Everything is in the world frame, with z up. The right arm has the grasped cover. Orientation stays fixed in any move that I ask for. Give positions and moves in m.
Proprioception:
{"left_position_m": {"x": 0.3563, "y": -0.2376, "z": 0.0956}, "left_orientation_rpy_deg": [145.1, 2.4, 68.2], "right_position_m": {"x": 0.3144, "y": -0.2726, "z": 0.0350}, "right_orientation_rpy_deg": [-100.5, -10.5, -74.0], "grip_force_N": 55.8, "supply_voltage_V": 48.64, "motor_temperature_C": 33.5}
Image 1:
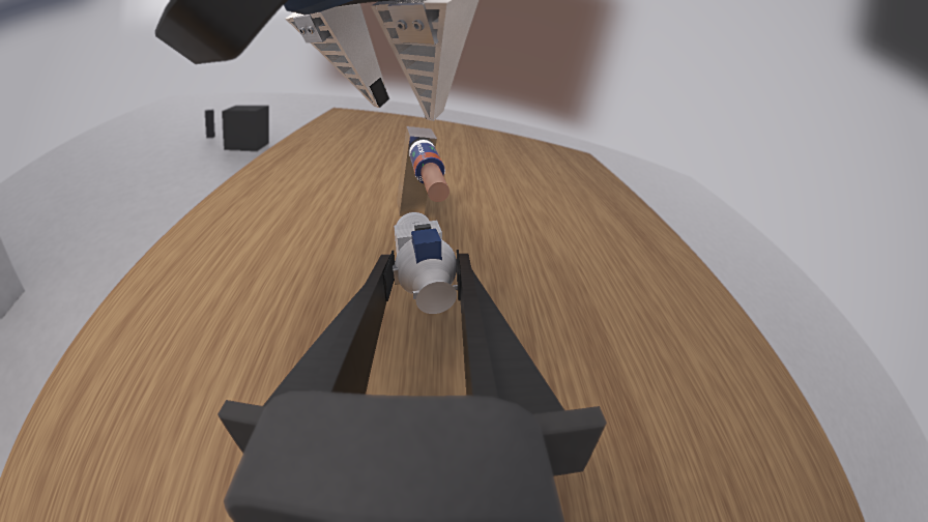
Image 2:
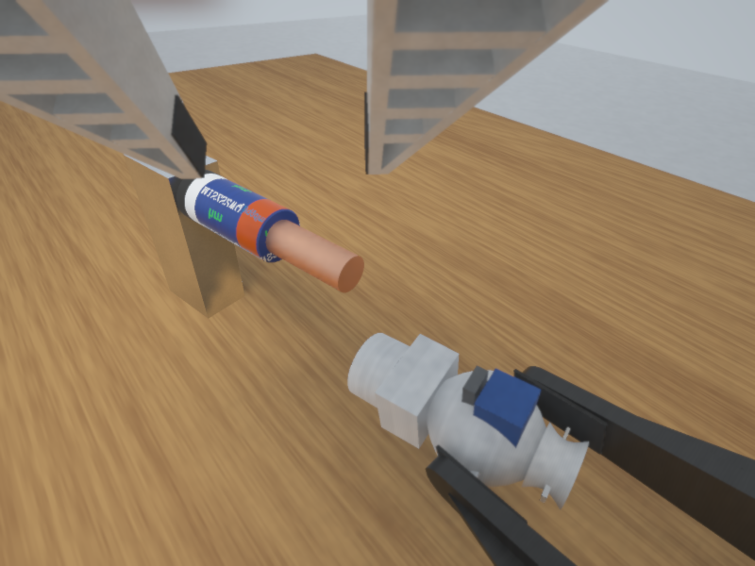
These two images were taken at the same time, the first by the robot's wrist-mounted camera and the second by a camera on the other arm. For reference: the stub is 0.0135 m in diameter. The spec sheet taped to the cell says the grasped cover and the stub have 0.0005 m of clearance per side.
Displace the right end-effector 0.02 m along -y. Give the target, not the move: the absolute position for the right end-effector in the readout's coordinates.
{"x": 0.3144, "y": -0.2926, "z": 0.0350}
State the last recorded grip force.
55.8 N
